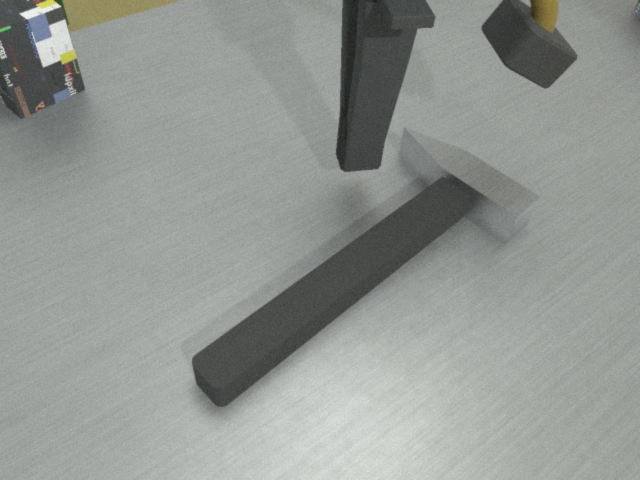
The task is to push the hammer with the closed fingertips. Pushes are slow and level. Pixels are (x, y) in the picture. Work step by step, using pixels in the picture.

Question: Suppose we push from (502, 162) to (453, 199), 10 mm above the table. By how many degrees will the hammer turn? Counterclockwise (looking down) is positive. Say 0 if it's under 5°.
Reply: Center of mass: (457, 196)
Looking along the push, its line passes 1 mm right of the center of mass.
That leaves almost no lever to turn it.
Answer: 0
